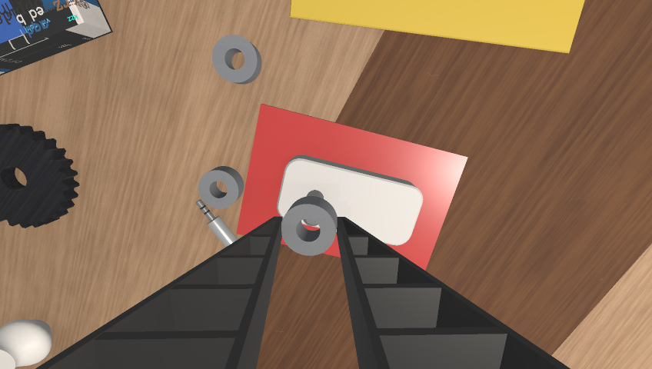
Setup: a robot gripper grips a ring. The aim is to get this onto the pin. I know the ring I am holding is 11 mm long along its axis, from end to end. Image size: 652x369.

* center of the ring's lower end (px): x=312, y=220
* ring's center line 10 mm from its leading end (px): x=308, y=229
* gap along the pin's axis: 1.2 mm
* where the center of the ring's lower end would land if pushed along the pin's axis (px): x=312, y=219

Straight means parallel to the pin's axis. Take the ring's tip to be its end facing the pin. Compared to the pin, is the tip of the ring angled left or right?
Right.

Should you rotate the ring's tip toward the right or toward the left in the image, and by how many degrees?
Toward the left, 6°

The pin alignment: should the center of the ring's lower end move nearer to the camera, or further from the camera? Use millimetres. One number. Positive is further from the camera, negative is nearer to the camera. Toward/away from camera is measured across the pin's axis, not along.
-0.7
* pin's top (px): x=312, y=217
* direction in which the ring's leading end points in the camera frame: [0.10, -0.25, 0.96]
